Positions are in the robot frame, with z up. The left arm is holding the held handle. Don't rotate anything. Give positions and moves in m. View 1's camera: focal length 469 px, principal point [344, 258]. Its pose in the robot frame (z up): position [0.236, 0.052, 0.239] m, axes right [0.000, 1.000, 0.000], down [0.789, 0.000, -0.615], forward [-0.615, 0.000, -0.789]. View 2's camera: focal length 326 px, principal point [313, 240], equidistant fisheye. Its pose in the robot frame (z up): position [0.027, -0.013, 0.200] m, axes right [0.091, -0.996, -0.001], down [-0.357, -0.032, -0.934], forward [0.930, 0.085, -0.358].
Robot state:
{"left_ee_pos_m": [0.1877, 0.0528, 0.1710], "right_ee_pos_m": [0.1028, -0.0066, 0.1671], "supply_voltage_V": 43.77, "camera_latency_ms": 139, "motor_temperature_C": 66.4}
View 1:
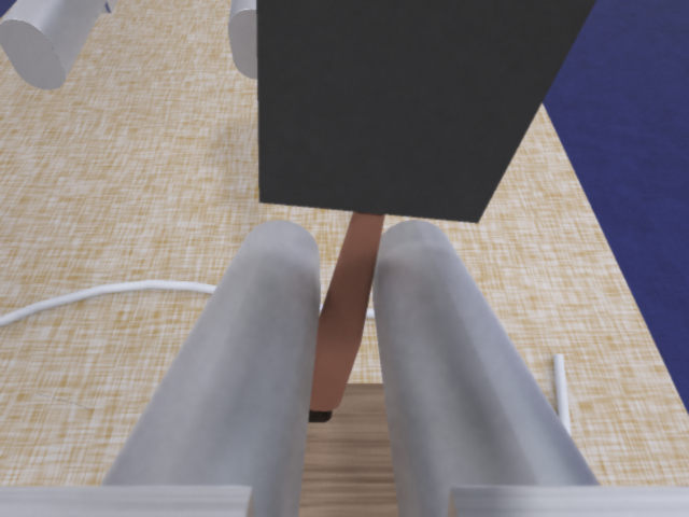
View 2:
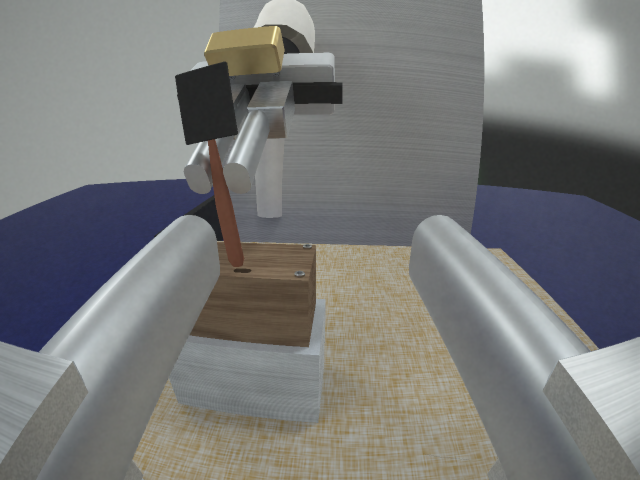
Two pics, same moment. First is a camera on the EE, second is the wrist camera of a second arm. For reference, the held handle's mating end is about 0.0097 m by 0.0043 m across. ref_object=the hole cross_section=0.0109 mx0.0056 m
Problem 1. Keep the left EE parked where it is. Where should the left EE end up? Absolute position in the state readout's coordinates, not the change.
[0.1877, 0.0528, 0.1710]
